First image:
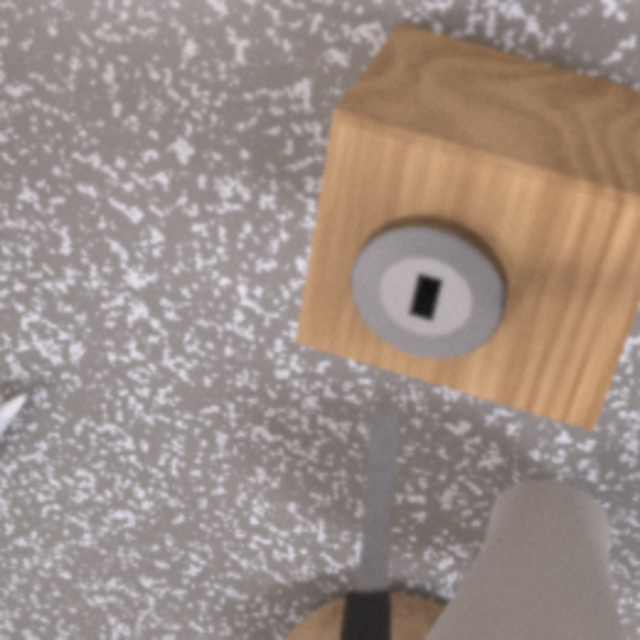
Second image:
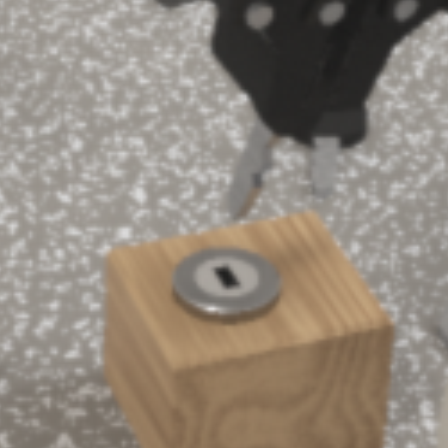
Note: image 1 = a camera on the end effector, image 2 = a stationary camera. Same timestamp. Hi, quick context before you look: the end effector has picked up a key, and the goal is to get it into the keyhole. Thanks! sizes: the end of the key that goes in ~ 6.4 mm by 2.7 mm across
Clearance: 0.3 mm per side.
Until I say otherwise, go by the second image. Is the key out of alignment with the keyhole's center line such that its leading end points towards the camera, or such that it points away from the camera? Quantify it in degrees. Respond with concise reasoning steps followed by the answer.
If it were straight, the key would be seen about 56° from end-on
It's seen about 56° from end-on
Its tail end leans 56 - 56 = 0°
=> 0°

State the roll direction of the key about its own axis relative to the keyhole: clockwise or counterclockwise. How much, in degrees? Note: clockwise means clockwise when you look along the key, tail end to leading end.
10° counterclockwise

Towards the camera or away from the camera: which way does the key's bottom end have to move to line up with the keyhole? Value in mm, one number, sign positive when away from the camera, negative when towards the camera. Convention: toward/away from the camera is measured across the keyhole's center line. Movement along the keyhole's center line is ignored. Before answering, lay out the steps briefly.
The second image: leading end at [236, 215], keyhole at [226, 277]
The first image: leading end at [387, 409], keyhole at [425, 297]
Let g be the gap along the axis, d the offset away from the second image's camera, and s the offset to the right in the second image
s ≈ 1.4 mm
In the second image it looks 11.5 mm out along the axis: 0.81 g + 0.59 d = 11.5
In the first image it looks 13.2 mm out along the axis: 0.65 g - 0.73 d + 0.22 s = 13.2
Solving: g = 16.4 mm, d = -3.0 mm
=> 3.0

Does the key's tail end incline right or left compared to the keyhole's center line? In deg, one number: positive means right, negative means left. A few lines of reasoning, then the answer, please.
Leading end at [236, 215]
20 mm back along its center line: [269, 131]
If it were straight, that would be at [241, 125]
The difference has a component of 28.3 px right
At about 5.42 px/mm, that's 28.3 / 5.42 = 5.2 mm
Its tail end leans asin(5.2 / 20) = 15° that way, so its leading end points left
=> 15

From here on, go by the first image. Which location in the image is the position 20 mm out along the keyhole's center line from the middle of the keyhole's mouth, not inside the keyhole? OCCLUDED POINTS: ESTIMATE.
[382, 411]

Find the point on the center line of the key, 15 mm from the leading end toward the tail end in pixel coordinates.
[377, 537]

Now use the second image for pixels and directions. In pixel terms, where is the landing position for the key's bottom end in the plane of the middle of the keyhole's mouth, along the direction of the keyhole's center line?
[233, 287]

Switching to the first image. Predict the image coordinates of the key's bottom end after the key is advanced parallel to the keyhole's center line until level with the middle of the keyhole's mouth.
[421, 316]
